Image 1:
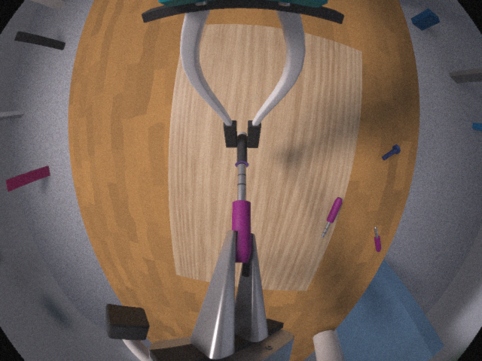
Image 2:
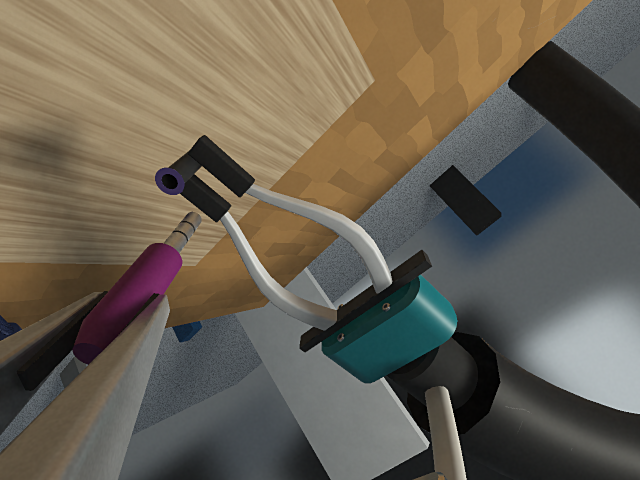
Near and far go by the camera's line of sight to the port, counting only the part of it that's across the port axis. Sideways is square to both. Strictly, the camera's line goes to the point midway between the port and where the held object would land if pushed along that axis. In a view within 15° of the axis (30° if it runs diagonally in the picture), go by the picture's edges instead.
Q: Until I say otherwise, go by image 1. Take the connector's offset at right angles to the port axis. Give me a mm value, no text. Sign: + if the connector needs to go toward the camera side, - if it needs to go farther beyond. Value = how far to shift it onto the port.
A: -16.6

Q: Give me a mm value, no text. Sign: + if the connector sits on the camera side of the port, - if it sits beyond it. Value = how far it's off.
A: 16.6
